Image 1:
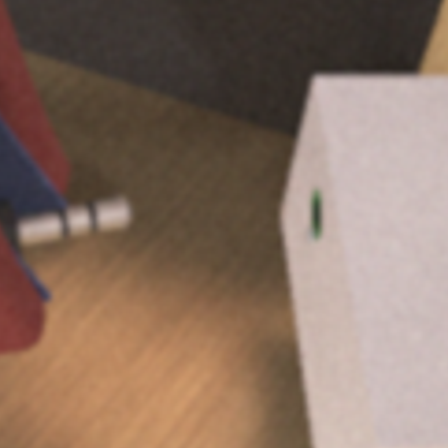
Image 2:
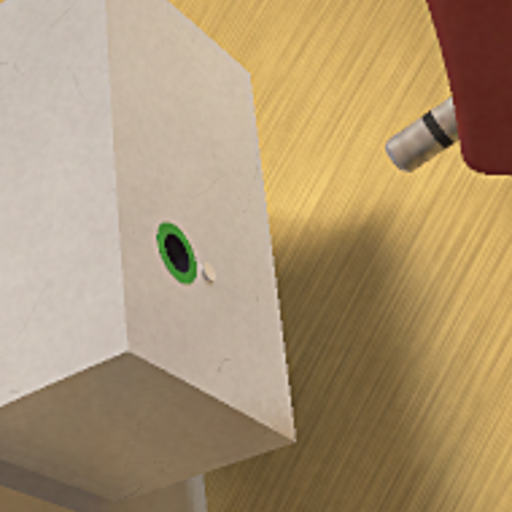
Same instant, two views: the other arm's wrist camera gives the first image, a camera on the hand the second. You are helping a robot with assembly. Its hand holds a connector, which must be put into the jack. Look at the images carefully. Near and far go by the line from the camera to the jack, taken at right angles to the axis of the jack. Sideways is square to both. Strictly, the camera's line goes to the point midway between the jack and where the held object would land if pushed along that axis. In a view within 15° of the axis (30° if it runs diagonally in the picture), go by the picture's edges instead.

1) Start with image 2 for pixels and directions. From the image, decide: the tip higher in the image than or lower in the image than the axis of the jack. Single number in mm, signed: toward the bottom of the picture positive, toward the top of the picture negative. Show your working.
Tip at [394, 159], jack at [177, 253]
Gap along the axis ≈ 22.7 mm
Pushed straight in, it lands at [170, 249]
Its miss has a component of 6.0 px toward the top of the picture
Scale that way ≈ 10.55 px/mm
Offset = 6.0 / 10.55 = 0.6 mm
Final answer: -0.6

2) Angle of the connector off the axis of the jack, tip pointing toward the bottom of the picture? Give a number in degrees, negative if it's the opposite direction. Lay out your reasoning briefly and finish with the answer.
Tip at [394, 159]
10 mm back along its center line: [490, 94]
If it were straight, that would be at [503, 121]
The difference has a component of 29.9 px toward the top of the picture
At about 11.75 px/mm, that's 29.9 / 11.75 = 2.5 mm
Its back end leans asin(2.5 / 10) = 14° that way, so its tip points toward the bottom of the picture
Final answer: +14
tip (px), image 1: [127, 210]
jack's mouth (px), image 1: [316, 214]
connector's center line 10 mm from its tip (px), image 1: [46, 225]
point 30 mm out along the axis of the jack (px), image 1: [66, 217]
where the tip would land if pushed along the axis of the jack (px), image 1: [318, 208]

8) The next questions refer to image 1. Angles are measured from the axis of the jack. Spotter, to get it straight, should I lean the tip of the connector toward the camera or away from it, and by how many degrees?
Toward the camera, 13°

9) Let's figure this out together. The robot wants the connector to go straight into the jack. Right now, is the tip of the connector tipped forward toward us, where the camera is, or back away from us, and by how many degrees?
Back away from us, 13 degrees.
